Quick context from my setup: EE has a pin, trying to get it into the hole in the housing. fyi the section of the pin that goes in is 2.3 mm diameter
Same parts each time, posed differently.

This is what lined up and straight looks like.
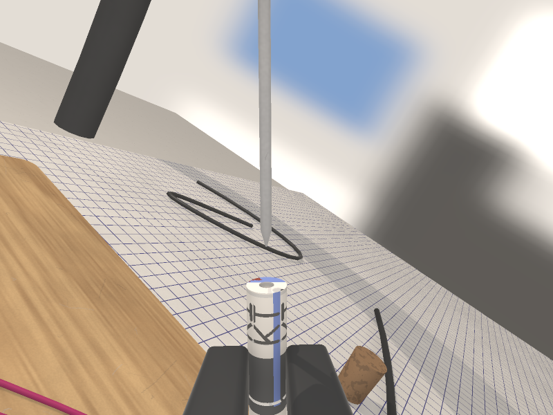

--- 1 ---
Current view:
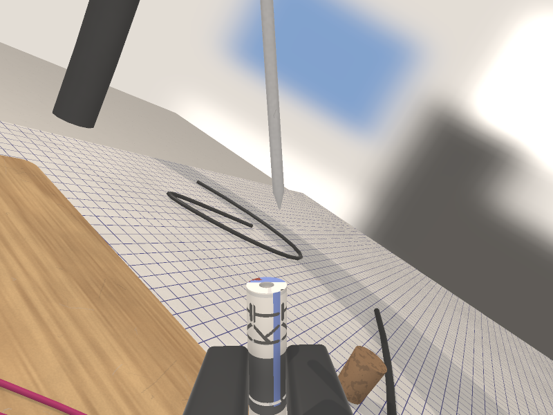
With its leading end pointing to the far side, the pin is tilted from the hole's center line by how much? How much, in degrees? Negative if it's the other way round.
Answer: +1
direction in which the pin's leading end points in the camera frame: [0.06, 0.97, 0.23]

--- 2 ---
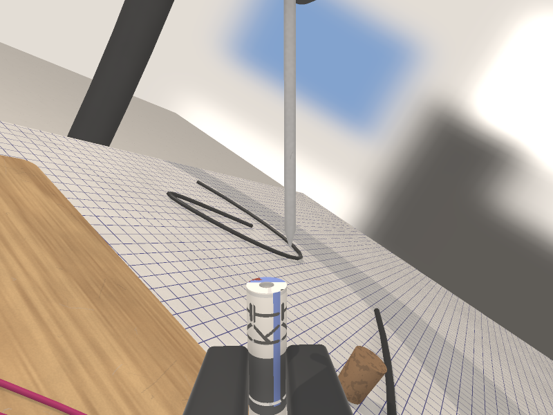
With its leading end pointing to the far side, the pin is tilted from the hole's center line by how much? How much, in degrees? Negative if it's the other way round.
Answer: -5
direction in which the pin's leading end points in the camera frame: [0.01, 0.99, 0.13]

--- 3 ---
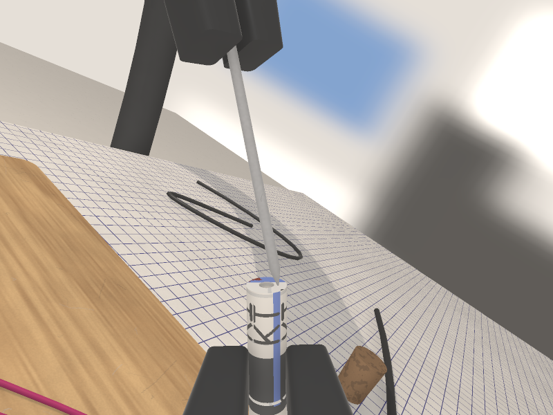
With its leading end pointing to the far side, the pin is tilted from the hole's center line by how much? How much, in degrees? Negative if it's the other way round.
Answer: -16
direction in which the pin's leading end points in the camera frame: [0.20, 0.98, -0.07]

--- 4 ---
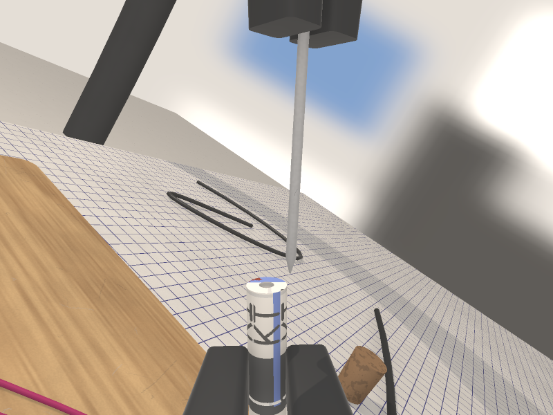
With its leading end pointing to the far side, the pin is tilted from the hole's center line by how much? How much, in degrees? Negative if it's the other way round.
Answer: -3
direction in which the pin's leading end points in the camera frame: [-0.05, 0.99, 0.16]

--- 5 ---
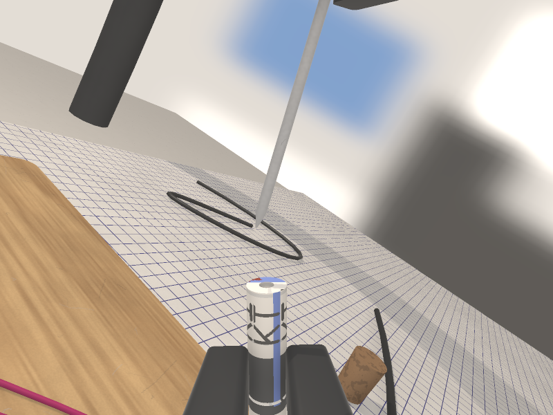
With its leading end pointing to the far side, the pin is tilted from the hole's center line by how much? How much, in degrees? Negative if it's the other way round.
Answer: -8
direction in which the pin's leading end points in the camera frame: [-0.29, 0.96, 0.05]

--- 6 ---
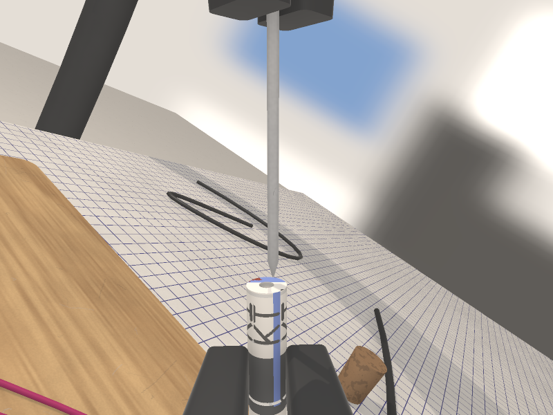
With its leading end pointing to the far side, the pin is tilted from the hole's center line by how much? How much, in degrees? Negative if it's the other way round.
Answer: +1
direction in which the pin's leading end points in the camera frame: [0.00, 0.97, 0.23]

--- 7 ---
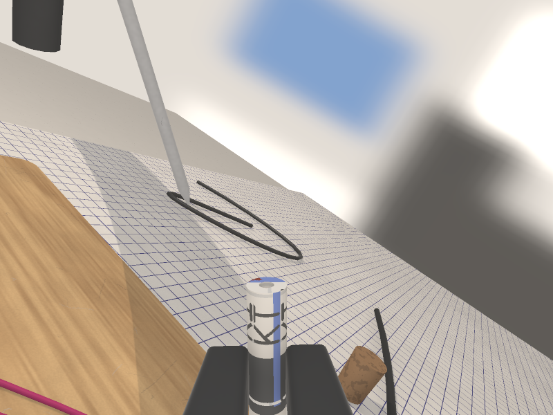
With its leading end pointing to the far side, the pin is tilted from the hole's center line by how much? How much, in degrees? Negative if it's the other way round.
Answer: +17
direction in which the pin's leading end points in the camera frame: [0.16, 0.85, 0.49]
